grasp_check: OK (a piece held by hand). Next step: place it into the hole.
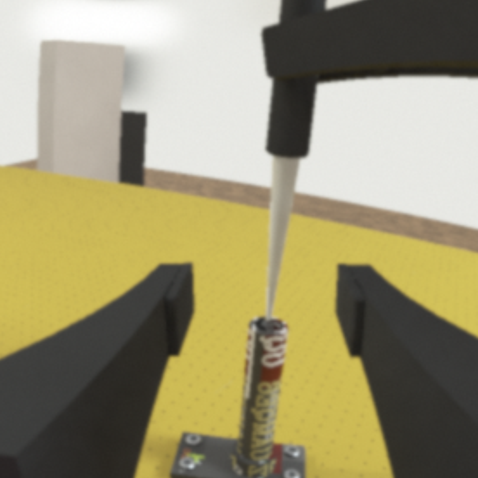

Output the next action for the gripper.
It's lined up and straight, so push it straight in.
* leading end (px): (268, 319)
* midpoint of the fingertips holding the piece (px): (287, 58)
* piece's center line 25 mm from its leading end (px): (276, 245)
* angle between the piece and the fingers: 76°
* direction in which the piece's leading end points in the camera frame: [-0.10, 0.93, 0.36]
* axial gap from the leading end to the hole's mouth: 2.1 mm
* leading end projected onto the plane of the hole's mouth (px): (267, 325)
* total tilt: 0°
